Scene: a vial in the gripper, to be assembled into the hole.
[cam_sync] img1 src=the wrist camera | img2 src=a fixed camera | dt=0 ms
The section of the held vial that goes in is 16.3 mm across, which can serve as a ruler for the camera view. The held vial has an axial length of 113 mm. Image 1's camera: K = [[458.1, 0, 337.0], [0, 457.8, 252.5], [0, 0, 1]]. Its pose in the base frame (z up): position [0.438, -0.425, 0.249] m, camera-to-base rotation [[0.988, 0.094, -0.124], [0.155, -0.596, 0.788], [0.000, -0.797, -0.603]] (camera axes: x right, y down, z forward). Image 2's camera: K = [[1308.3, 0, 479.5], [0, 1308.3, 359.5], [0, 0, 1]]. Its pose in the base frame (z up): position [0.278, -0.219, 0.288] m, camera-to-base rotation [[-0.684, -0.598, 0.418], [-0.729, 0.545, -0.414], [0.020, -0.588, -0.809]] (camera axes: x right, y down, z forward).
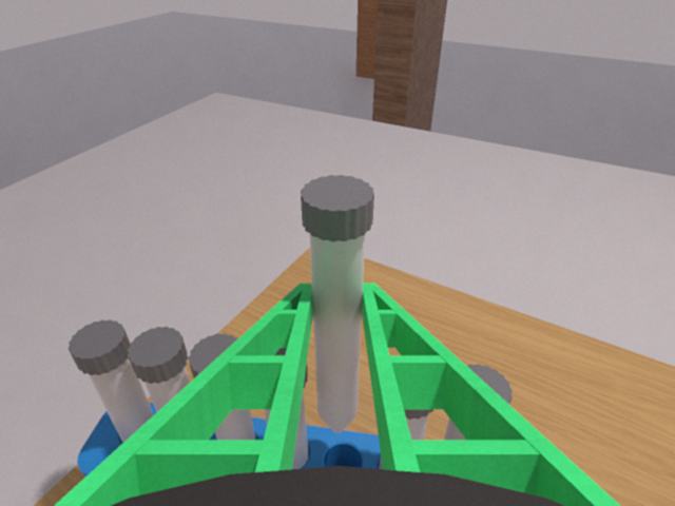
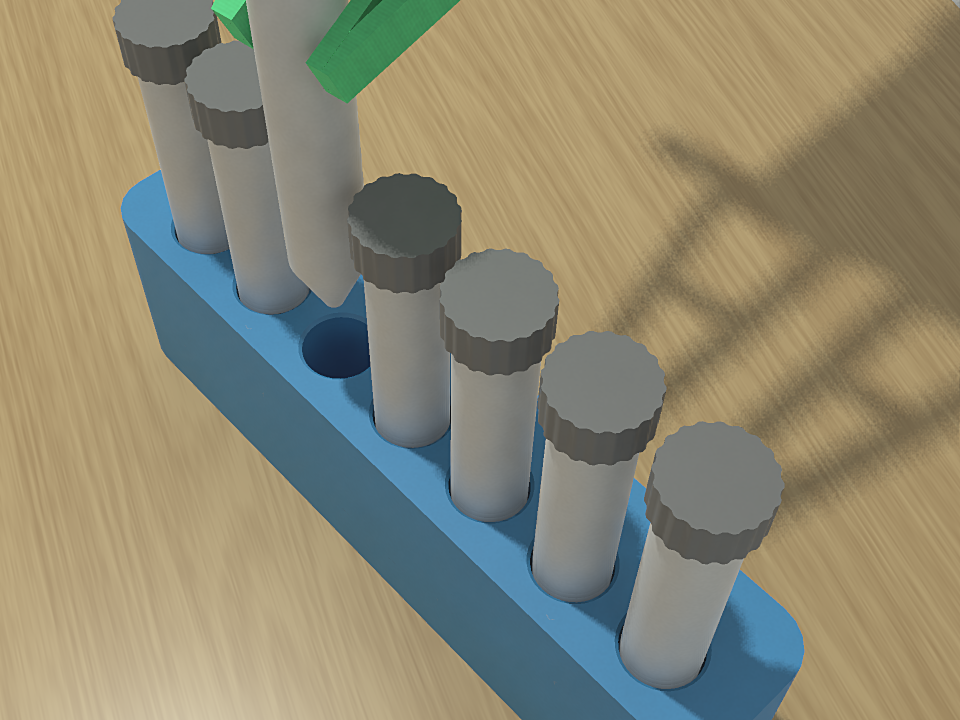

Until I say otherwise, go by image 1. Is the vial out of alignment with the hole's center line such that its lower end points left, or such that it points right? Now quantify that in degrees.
0°

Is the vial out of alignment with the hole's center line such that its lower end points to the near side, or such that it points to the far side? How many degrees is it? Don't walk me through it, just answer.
near side, 1°

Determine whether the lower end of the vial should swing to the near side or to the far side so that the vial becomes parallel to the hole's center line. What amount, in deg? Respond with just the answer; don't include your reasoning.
far side, 1°

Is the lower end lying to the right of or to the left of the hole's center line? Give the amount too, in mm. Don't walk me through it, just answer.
left, 3 mm

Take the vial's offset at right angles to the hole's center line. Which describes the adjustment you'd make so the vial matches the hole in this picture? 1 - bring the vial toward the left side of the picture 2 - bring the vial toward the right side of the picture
2

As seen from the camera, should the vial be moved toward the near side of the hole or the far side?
near

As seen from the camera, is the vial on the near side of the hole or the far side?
far
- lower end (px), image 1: (337, 428)
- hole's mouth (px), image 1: (343, 460)
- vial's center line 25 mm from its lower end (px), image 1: (337, 391)
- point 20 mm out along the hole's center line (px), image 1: (343, 435)
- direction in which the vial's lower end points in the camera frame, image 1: [0.00, 0.80, 0.60]
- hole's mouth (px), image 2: (340, 345)
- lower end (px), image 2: (334, 299)
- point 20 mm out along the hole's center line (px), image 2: (334, 288)
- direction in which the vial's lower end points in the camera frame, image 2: [-0.01, 0.58, 0.81]
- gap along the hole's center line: 21 mm
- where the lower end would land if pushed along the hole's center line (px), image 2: (340, 358)
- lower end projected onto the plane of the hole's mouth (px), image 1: (337, 454)
